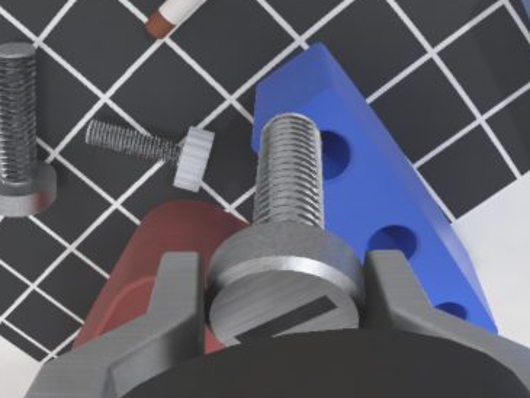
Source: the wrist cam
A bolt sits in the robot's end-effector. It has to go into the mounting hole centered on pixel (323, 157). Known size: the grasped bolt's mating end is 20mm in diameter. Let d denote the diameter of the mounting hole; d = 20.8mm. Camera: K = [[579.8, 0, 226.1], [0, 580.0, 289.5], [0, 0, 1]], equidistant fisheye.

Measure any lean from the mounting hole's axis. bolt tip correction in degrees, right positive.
-3
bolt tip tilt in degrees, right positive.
3
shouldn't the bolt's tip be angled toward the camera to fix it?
no
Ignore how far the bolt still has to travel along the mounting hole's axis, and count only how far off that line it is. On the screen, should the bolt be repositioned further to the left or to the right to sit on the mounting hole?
It should be repositioned further to the right.
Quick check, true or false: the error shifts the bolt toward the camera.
True
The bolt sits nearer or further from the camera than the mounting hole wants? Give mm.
Nearer, 17 mm.
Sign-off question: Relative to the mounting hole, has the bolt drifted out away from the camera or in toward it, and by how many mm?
In toward the camera, 17 mm
